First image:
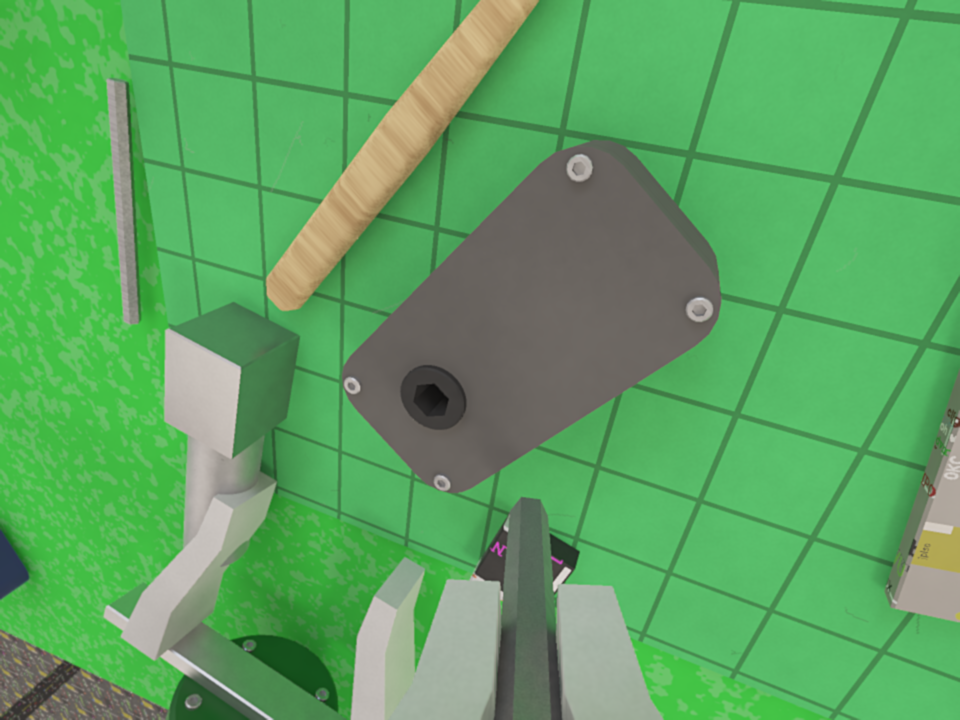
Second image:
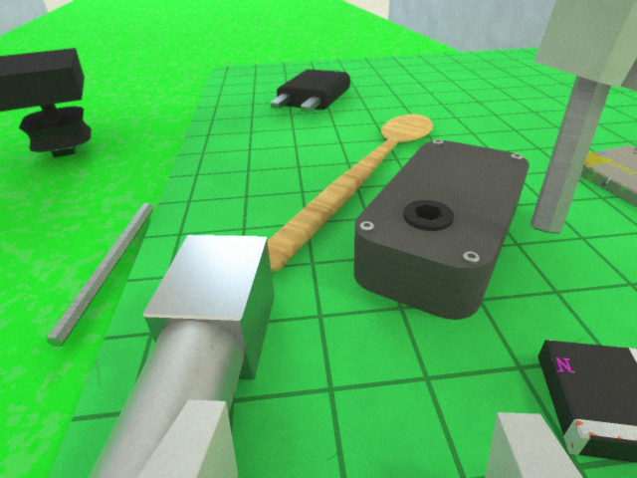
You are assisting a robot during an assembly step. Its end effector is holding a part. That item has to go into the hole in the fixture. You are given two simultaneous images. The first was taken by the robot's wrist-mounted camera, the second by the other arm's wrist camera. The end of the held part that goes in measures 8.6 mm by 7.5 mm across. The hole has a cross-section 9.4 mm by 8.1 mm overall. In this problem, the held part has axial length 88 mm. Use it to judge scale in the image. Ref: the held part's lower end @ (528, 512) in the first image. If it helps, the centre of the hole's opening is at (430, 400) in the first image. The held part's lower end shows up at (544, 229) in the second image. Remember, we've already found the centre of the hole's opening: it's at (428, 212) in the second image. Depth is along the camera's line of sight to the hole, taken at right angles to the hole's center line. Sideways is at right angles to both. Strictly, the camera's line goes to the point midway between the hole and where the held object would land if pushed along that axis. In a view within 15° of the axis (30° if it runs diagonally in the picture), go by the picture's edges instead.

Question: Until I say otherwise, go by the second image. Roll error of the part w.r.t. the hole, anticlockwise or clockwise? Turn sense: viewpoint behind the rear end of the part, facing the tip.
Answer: clockwise
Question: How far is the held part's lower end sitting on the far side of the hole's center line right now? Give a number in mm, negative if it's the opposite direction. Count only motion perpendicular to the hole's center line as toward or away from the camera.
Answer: -2
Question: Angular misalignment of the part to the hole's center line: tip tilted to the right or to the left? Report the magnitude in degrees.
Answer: 1° left
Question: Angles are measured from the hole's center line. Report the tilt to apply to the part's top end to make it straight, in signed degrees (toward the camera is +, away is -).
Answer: +22°
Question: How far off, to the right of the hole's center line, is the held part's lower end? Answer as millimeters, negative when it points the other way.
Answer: 33
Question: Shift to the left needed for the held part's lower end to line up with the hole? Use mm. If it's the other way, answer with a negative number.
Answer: 33
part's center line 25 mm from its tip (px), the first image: (528, 573)
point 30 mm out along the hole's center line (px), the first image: (359, 477)
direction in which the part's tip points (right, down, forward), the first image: [0.09, -0.16, 0.98]
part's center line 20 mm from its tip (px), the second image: (567, 160)
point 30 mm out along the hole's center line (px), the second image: (442, 122)
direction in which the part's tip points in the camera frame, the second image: [-0.15, 0.94, 0.30]
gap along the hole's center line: 3 mm
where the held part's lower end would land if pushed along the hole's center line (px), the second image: (541, 238)
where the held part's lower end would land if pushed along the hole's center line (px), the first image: (532, 503)
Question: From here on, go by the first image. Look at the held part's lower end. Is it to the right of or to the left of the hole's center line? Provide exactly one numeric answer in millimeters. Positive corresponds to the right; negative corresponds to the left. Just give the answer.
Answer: 32
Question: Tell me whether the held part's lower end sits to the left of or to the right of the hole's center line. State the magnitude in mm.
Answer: 32 mm right
